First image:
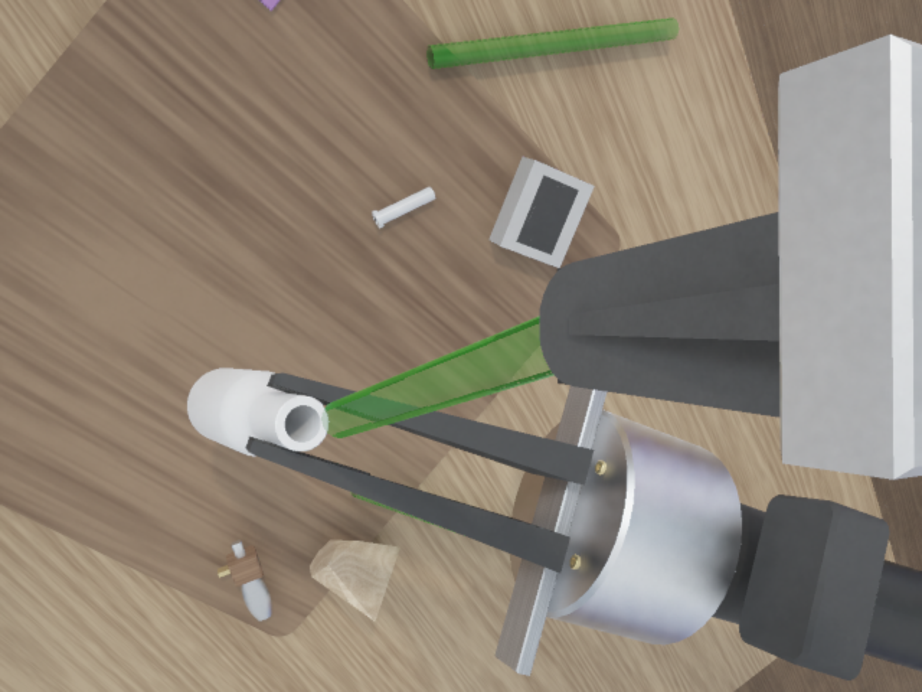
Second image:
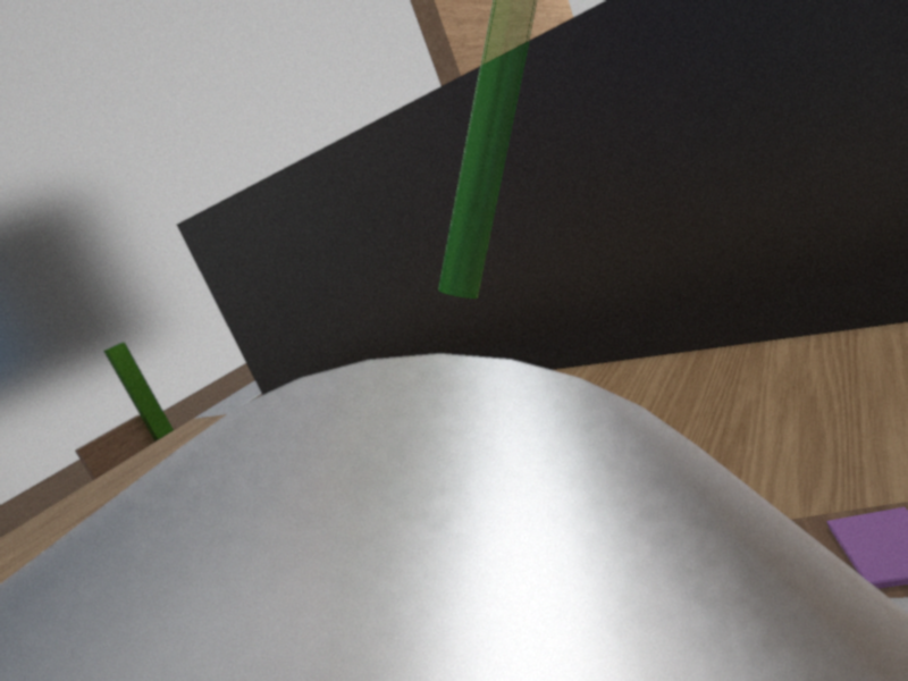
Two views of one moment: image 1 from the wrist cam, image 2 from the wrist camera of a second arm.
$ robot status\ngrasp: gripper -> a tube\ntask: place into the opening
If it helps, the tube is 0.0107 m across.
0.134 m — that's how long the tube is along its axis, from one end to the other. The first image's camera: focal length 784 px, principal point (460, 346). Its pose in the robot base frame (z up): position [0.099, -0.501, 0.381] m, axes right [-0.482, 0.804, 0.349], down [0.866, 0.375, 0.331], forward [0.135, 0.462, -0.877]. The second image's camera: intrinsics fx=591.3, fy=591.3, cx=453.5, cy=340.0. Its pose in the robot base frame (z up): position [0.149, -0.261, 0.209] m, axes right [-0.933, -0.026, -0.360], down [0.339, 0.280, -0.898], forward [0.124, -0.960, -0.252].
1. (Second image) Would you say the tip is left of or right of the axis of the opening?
right

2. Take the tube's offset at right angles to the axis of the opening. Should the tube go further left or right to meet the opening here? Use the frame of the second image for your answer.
left

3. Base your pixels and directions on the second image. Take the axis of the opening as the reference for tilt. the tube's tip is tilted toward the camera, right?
yes

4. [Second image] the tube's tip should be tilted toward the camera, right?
no

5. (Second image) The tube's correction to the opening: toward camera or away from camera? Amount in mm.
Away from camera, 2 mm.

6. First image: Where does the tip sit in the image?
(339, 419)

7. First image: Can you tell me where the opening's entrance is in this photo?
(302, 423)

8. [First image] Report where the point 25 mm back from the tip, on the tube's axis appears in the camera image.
(373, 407)

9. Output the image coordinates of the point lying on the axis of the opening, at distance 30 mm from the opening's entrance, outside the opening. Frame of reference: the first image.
(338, 432)

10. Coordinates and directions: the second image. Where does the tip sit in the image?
(457, 293)

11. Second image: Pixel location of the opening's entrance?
(444, 373)

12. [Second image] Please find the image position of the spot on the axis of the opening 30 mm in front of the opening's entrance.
(443, 268)

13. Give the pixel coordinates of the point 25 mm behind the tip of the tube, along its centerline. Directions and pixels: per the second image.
(476, 199)

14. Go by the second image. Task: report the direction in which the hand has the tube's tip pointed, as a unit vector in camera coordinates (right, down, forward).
[-0.19, 0.96, 0.20]

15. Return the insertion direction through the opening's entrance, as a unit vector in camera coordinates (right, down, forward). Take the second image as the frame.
[0.00, 0.96, 0.28]

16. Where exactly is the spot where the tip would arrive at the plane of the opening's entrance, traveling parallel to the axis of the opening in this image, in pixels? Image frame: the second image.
(457, 375)

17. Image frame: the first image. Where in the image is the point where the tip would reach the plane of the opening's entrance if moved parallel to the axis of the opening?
(311, 413)

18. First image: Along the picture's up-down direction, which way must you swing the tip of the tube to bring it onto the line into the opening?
Upward

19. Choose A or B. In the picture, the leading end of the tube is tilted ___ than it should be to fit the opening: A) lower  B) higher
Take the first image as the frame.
A

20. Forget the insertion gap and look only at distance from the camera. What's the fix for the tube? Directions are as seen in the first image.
Move it toward the camera.

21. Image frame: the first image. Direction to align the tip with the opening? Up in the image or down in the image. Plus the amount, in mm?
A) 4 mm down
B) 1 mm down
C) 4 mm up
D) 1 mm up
A

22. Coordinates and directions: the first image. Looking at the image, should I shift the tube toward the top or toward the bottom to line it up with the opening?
Shift it toward the bottom of the image.
